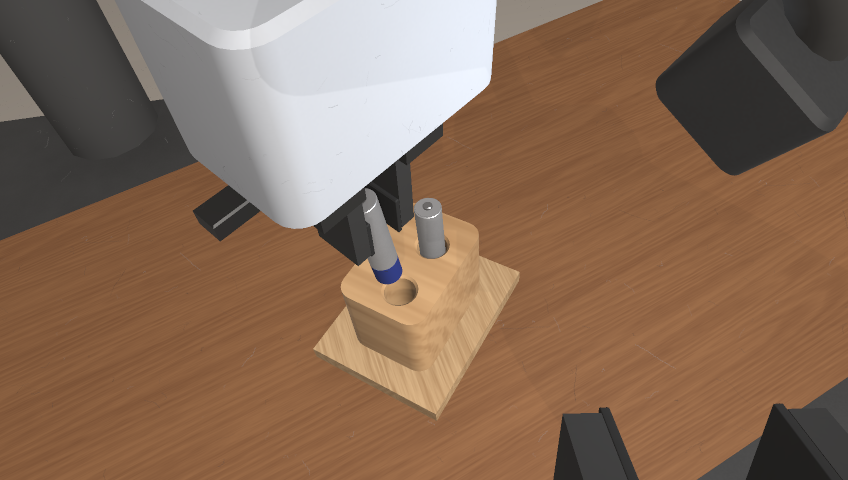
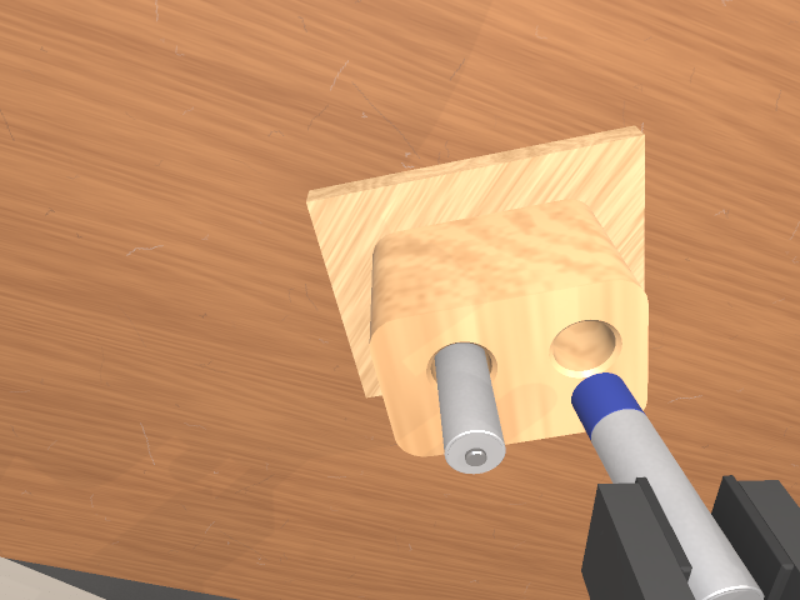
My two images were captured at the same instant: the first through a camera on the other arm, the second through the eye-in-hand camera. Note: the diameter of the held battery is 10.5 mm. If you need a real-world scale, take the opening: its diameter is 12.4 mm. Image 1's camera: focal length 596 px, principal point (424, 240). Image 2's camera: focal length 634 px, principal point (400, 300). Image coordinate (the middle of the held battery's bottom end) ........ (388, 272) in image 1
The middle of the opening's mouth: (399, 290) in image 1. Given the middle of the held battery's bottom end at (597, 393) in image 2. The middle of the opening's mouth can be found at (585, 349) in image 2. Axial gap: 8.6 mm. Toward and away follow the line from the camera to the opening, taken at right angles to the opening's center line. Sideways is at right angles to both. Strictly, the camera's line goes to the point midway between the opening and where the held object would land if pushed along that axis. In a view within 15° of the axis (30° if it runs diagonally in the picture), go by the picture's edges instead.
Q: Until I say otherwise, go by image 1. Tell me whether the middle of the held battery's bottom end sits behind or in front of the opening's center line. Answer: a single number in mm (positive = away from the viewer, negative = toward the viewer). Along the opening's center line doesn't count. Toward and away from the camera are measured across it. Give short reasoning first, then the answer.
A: Image 1: leading end at (388, 272), opening at (399, 290)
Image 2: leading end at (597, 393), opening at (585, 349)
Let g be the gap along the axis, d the offset away from image 1's camera, and s the offset to the right in image 1
s ≈ -2.7 mm
In image 1 it looks 7.1 mm out along the axis: 0.57 g + 0.82 d + 0.01 s = 7.1
In image 2 it looks -1.2 mm across the axis (right is positive): -0.89 d - 0.45 s = -1.2
Solving: g = 8.6 mm, d = 2.7 mm
Answer: 2.7

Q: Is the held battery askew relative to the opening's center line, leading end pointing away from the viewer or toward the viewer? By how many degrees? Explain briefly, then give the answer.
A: Leading end at (388, 272)
30 mm back along its center line: (370, 226)
If it were straight, that would be at (377, 220)
The difference has a component of 4.3 px toward the viewer
At about 2.24 px/mm, that's 4.3 / 2.24 = 1.9 mm
Its rear end leans asin(1.9 / 30) = 4° that way, so its leading end points away from the viewer
Answer: Away, 4 degrees
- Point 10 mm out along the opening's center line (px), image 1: (396, 274)
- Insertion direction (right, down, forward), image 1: [0.08, 0.63, 0.77]
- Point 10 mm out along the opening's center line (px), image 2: (599, 382)
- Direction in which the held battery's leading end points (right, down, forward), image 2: [-0.13, -0.53, 0.84]
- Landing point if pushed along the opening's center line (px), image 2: (585, 364)
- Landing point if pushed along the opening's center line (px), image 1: (391, 285)

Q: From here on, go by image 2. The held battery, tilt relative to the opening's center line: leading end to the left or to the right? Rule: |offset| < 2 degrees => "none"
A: Left

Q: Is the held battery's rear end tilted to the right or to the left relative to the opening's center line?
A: Right
